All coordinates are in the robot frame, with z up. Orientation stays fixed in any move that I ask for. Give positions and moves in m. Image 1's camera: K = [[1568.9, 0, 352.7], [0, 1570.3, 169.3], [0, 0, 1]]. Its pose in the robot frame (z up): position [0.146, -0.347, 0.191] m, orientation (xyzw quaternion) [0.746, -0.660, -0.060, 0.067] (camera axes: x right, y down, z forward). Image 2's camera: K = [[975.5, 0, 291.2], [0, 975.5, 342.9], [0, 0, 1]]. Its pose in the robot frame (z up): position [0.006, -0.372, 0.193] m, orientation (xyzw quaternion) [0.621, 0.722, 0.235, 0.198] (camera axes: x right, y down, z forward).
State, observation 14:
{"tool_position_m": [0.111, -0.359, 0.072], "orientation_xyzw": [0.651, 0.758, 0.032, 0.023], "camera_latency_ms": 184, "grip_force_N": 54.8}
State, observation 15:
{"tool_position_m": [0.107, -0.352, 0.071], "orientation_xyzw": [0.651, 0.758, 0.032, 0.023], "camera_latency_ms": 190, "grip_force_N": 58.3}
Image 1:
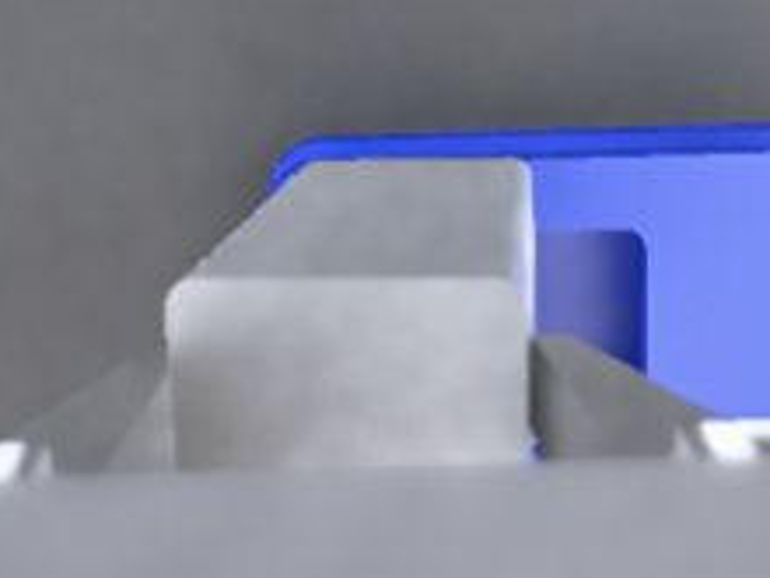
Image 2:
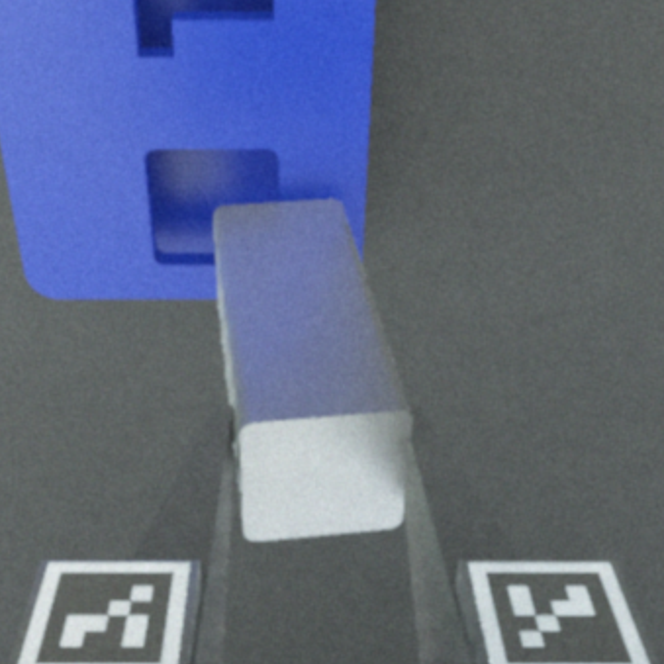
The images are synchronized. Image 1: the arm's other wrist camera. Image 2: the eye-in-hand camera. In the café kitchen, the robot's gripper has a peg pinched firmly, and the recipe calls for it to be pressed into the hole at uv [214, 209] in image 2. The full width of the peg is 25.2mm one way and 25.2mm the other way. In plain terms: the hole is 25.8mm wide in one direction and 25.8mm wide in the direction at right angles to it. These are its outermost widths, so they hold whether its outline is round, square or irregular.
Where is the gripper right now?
[0.107, -0.352, 0.071]
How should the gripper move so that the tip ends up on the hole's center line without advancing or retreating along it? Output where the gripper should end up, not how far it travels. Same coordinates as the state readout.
[0.100, -0.366, 0.071]
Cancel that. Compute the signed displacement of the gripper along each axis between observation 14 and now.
[-0.004, 0.007, -0.001]
